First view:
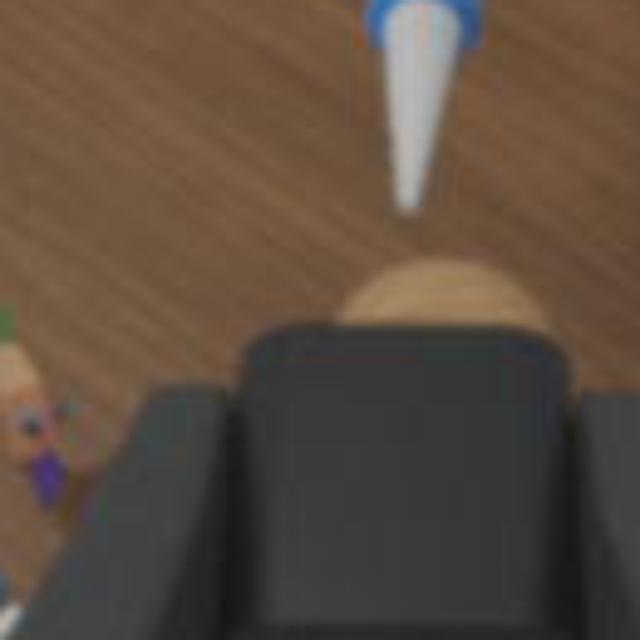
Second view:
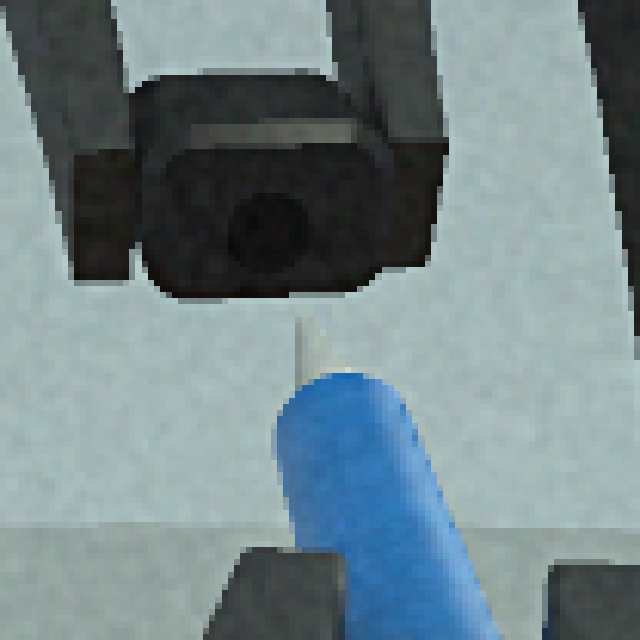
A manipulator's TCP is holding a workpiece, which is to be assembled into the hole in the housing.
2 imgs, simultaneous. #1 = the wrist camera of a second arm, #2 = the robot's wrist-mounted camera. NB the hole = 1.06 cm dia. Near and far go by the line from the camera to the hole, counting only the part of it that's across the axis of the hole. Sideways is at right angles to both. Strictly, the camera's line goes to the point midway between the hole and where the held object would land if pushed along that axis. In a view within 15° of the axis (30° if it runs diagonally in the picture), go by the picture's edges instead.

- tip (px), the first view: [407, 208]
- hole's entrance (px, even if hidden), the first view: [405, 395]
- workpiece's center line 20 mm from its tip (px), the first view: [416, 90]
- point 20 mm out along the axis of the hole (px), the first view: [406, 245]
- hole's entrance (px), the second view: [269, 233]
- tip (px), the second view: [305, 322]
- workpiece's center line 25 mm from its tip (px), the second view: [333, 407]
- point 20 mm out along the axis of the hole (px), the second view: [294, 282]
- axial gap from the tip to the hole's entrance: 27.5 mm
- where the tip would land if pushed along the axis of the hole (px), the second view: [268, 250]
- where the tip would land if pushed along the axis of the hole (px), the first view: [405, 409]

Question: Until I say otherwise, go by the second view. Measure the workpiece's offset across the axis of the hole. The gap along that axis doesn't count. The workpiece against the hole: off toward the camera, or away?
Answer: away

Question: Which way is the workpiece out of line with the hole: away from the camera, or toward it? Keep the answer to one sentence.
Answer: It is out of line away from the camera.

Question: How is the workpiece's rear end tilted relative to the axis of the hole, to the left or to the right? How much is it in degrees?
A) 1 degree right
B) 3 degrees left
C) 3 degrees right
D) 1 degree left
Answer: B

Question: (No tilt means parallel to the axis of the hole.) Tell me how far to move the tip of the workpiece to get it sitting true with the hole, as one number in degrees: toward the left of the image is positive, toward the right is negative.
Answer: 3°

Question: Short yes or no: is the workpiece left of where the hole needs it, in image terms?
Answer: Yes

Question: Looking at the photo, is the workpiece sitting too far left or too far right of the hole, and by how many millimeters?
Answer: Too far left, 1.0 mm

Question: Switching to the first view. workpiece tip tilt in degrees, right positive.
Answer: -3

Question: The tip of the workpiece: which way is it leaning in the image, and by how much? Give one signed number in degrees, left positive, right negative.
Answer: 3°
